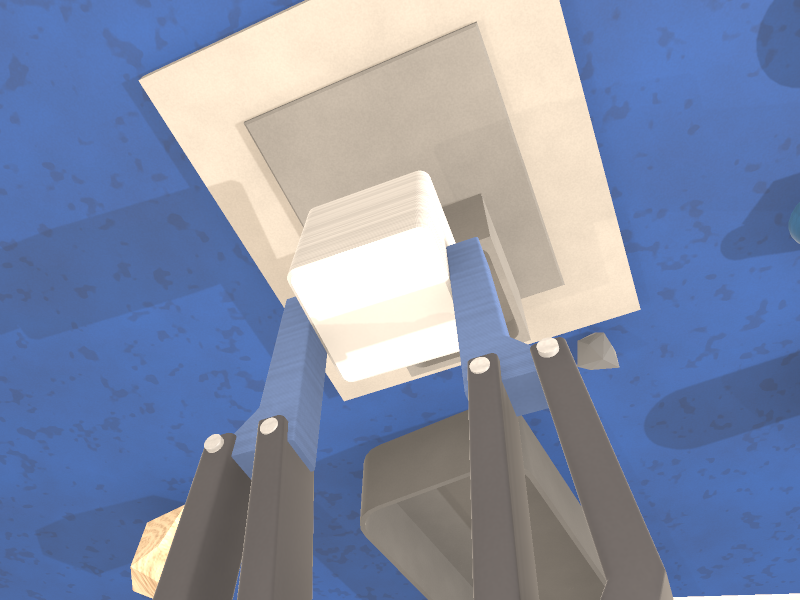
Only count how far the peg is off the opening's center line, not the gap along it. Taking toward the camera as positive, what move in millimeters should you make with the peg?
-35.2 mm
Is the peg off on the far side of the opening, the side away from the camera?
No
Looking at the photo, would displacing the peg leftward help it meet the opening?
No
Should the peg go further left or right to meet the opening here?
right
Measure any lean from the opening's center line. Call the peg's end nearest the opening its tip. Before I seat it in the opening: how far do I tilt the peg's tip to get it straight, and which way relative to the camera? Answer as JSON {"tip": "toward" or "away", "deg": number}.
{"tip": "toward", "deg": 3}
